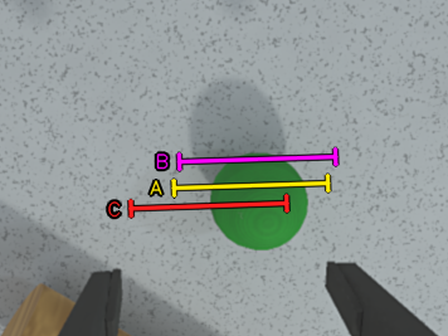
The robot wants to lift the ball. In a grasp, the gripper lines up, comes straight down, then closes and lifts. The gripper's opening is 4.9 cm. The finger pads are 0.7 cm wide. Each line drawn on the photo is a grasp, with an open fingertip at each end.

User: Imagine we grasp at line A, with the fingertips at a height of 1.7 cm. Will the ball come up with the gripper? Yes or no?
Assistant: Yes
